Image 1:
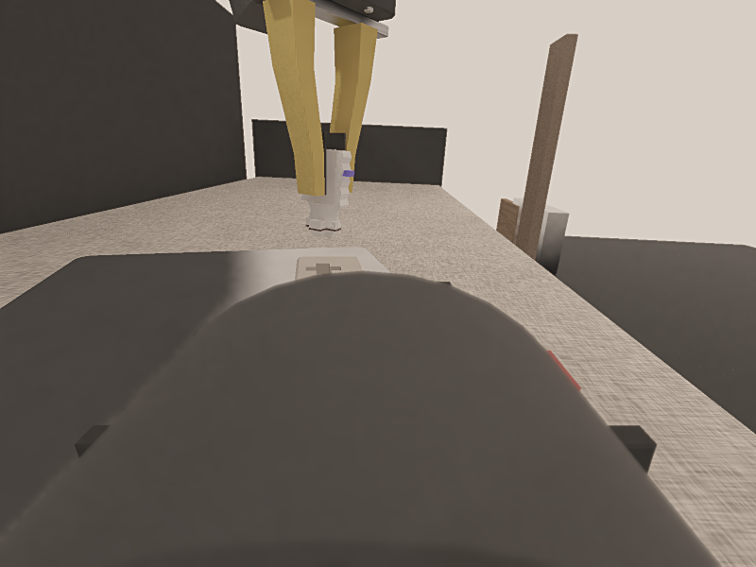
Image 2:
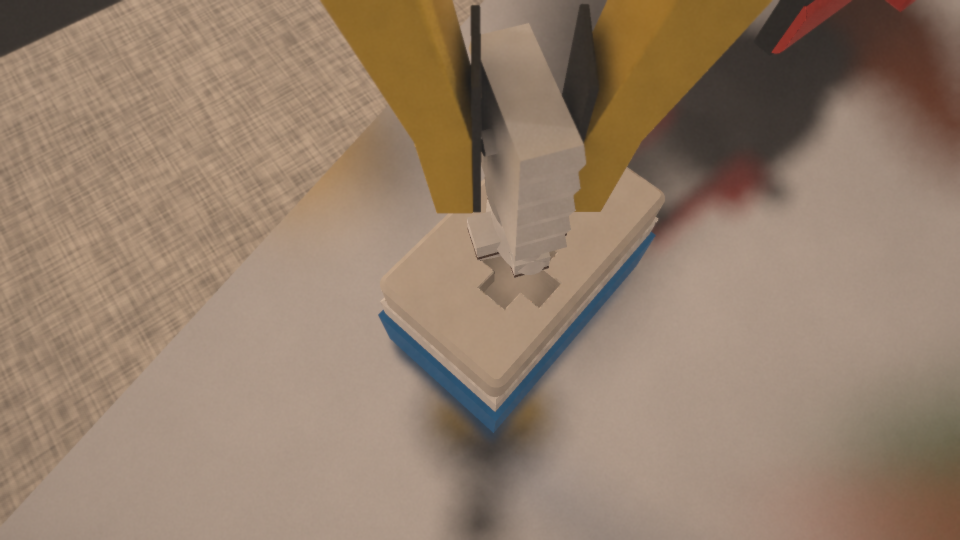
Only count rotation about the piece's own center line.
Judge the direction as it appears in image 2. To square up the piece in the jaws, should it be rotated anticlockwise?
no
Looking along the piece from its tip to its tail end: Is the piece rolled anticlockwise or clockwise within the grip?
clockwise
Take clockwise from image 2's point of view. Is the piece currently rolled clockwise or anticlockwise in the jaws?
anticlockwise
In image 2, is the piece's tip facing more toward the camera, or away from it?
away
